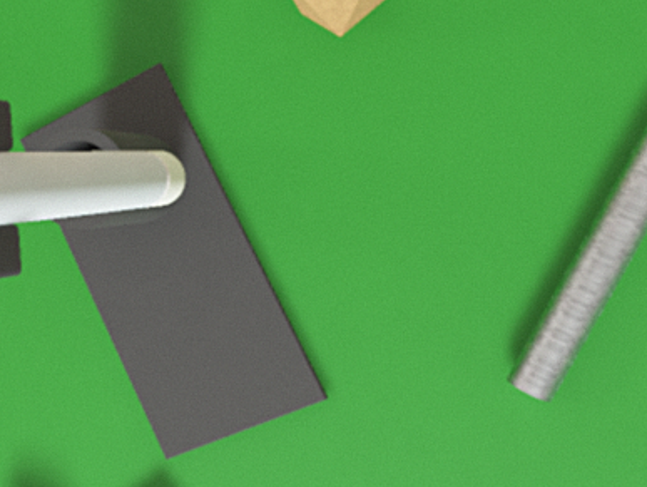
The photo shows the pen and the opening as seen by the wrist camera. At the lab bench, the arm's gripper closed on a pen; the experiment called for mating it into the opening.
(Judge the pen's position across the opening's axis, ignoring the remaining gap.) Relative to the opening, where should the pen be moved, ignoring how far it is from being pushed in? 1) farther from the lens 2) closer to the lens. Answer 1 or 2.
1

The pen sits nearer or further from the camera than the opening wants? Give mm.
Nearer, 20.7 mm.

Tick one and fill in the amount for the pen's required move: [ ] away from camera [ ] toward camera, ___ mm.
Away from camera, 20.7 mm

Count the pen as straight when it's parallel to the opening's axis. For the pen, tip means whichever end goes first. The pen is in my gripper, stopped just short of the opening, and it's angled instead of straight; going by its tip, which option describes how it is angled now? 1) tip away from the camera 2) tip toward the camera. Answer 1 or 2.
2

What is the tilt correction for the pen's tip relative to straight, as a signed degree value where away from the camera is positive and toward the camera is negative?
+5°

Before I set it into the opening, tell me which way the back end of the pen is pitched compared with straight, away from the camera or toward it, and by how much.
Away from the camera by 5°
